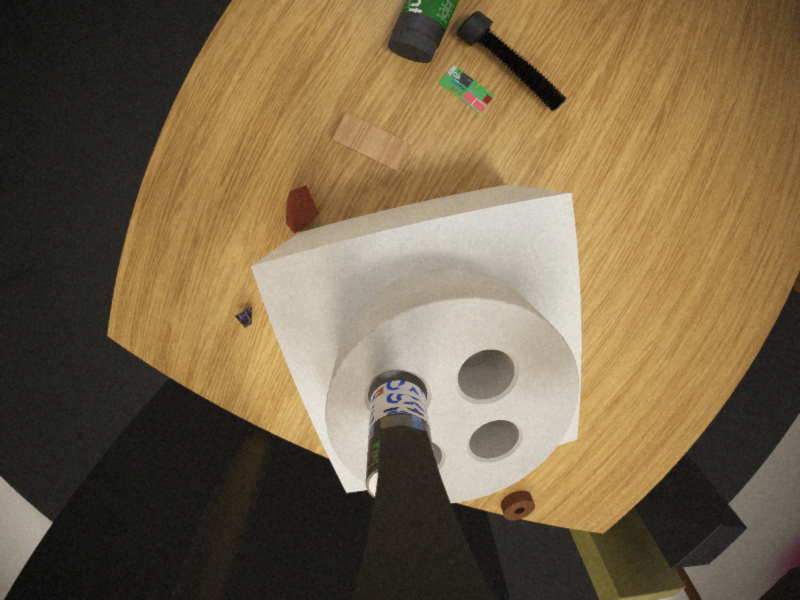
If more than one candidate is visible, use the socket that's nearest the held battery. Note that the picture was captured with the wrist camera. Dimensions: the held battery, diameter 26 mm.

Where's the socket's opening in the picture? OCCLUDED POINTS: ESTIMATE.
(397, 398)

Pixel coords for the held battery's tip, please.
(398, 402)

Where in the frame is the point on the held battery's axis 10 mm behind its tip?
(398, 416)

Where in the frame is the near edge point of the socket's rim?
(396, 372)

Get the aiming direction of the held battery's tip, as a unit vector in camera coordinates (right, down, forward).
[-0.03, -0.36, 0.93]

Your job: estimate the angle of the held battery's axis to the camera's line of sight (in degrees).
37.8

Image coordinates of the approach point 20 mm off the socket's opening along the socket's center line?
(399, 424)

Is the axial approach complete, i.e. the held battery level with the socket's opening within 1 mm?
No

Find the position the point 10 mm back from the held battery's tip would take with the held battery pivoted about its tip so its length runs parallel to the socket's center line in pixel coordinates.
(398, 415)

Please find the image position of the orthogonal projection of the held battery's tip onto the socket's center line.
(398, 402)

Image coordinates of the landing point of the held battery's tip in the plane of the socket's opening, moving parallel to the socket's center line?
(397, 398)

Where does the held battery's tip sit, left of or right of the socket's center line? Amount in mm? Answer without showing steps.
0.0 mm
